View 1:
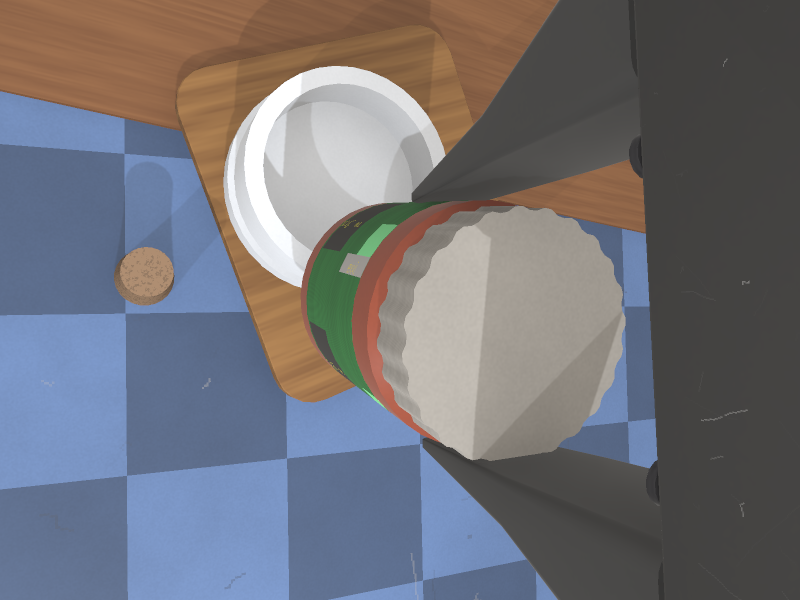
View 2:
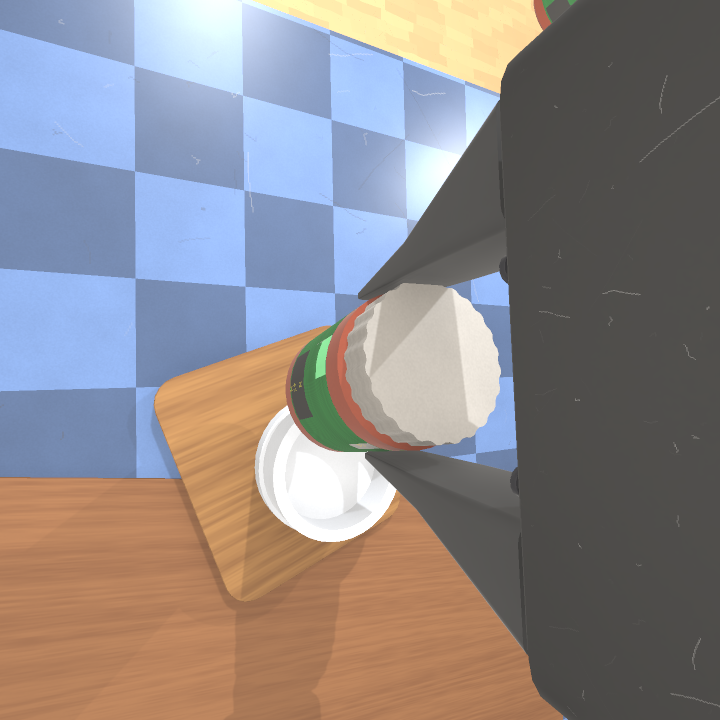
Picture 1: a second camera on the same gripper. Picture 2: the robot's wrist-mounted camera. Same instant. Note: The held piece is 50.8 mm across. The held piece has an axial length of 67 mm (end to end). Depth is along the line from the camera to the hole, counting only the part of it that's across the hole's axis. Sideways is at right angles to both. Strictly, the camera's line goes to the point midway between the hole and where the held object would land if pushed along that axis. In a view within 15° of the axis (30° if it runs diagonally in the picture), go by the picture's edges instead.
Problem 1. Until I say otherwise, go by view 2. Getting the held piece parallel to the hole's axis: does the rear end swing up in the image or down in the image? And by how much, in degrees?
9.1° down
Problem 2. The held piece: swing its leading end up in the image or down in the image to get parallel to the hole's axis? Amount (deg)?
9.1° up
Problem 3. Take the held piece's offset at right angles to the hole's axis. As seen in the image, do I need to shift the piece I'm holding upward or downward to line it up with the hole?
downward
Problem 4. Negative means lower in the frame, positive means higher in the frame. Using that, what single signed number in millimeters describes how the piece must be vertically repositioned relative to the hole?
-33.0 mm
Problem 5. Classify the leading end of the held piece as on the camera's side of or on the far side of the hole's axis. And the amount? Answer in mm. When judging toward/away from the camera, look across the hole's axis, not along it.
16.2 mm to the camera's side
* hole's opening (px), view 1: (353, 173)
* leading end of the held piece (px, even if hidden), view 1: (387, 294)
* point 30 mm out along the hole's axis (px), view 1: (393, 147)
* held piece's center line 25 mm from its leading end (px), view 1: (425, 306)
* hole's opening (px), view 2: (341, 470)
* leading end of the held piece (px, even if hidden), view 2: (341, 391)
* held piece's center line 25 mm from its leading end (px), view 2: (368, 382)
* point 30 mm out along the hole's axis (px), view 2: (373, 485)
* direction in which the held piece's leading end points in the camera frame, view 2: [-0.44, 0.20, 0.88]
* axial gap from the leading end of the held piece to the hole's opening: 12.4 mm
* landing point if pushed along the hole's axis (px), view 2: (329, 391)
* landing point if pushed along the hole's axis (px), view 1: (371, 296)
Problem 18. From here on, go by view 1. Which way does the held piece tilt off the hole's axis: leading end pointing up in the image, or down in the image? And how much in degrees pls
8.6° up
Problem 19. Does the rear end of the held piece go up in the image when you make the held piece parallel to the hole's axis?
yes
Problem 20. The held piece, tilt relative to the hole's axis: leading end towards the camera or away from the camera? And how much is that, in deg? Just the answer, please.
3.9° away
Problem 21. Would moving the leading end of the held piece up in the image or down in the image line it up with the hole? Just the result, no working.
up
